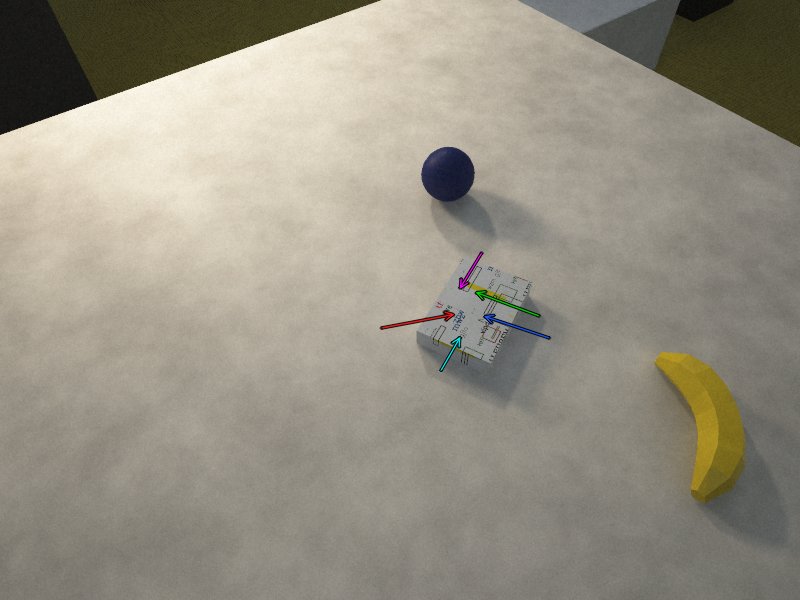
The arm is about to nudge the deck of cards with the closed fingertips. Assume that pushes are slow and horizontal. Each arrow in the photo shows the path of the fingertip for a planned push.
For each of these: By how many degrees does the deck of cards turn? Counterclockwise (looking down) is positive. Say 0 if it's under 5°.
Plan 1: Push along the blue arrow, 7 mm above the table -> 0
